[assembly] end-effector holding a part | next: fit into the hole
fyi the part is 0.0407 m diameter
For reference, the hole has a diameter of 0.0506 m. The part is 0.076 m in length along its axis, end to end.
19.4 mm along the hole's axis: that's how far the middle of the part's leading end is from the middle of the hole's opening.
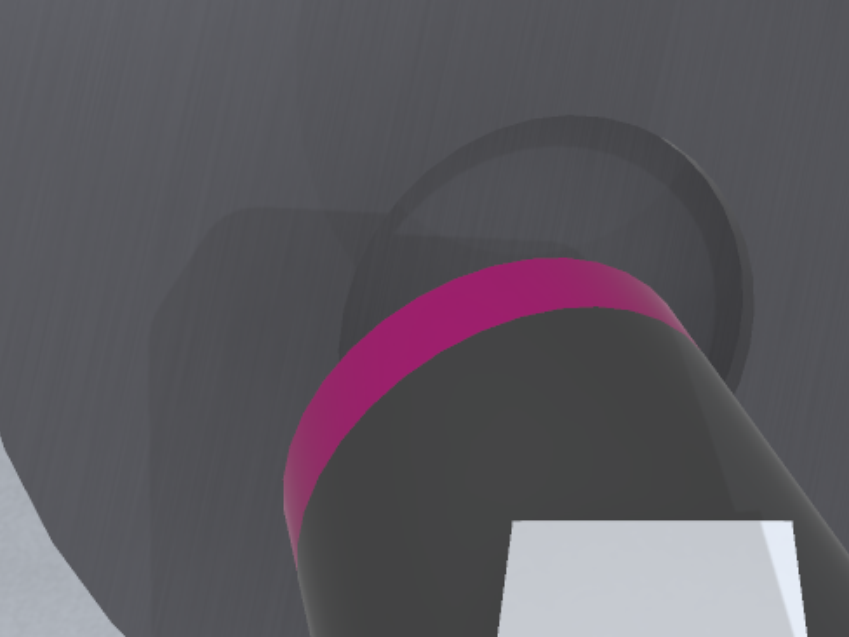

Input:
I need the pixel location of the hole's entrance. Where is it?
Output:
[560, 329]
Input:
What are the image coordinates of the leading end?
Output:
[494, 425]
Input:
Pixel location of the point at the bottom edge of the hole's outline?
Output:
[561, 539]
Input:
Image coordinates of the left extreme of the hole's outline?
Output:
[339, 360]
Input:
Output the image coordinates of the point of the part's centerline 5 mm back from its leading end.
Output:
[511, 461]
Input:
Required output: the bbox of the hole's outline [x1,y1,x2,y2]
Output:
[339, 115, 753, 542]
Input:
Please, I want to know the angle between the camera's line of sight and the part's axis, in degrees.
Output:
46°
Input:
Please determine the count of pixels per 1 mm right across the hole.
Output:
8.3
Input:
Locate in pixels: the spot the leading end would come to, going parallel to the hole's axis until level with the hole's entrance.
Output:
[453, 354]
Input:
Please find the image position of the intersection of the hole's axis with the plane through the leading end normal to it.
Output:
[616, 393]
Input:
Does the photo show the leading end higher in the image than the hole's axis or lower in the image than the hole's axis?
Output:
lower
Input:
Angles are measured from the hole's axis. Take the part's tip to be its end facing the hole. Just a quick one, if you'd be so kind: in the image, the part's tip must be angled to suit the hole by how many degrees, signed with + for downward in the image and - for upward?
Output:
+18°
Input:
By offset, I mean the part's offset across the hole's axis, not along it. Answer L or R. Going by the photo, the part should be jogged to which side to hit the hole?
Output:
R
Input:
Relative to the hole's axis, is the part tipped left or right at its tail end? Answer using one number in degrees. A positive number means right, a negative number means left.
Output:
+5
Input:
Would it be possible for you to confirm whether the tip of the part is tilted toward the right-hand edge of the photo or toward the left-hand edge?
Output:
It is tilted toward the left-hand edge.
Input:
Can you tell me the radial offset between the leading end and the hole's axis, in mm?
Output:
13 mm
